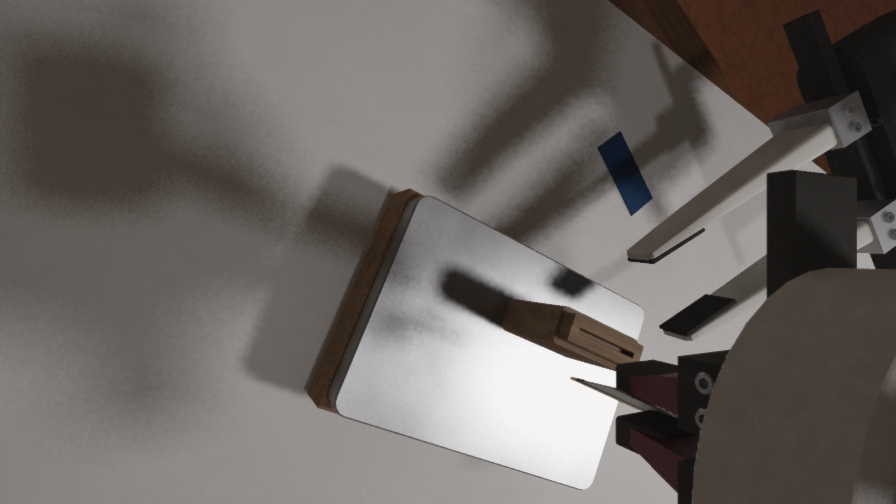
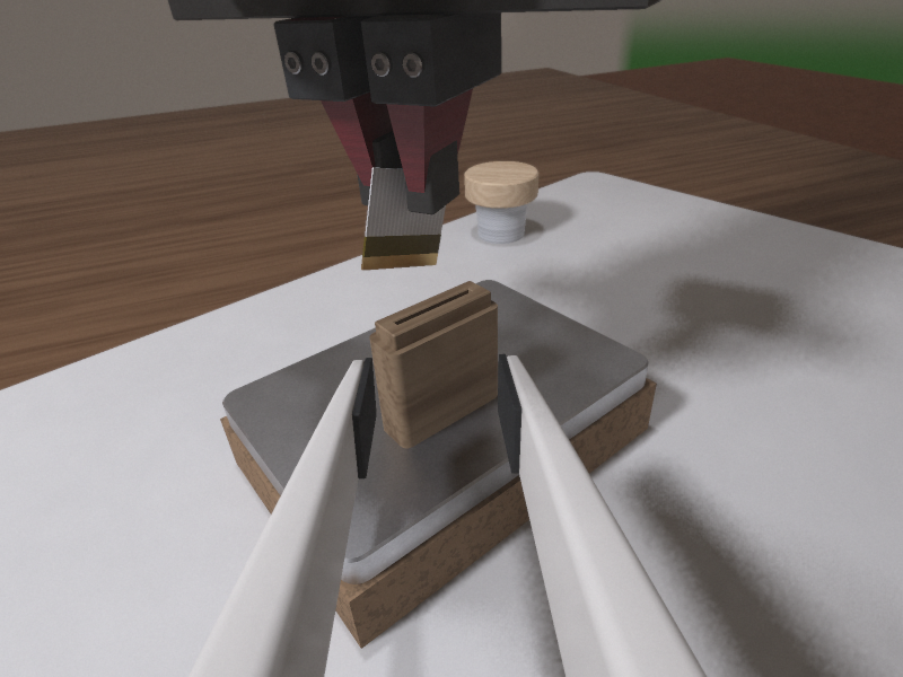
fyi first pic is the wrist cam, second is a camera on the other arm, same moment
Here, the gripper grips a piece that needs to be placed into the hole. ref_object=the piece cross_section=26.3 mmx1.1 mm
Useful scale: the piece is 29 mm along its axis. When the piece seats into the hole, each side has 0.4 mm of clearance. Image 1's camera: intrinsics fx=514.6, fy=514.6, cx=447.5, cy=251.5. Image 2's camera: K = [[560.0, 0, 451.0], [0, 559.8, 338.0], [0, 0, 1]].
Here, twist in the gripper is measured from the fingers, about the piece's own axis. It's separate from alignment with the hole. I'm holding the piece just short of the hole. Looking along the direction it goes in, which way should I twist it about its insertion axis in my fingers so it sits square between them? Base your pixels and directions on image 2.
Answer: Counterclockwise

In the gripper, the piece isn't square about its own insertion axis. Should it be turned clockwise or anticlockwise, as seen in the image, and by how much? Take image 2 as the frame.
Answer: anticlockwise, 25°

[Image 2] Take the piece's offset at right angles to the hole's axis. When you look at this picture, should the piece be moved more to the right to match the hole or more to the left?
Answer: right

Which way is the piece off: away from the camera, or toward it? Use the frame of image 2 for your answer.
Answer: away

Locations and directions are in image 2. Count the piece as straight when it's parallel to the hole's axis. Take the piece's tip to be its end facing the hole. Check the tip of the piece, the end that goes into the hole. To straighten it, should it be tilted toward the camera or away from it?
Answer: Away from it

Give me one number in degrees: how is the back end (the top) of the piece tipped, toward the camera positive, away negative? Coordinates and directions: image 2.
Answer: -7°

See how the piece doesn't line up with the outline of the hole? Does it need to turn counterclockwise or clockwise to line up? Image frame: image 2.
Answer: counterclockwise

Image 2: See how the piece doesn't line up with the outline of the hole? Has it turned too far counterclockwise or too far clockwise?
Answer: clockwise

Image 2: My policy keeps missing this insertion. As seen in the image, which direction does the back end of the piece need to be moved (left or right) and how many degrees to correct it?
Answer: Left, 13 degrees

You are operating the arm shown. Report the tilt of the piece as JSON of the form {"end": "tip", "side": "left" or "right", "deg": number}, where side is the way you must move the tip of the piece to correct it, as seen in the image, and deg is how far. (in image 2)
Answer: {"end": "tip", "side": "right", "deg": 13}
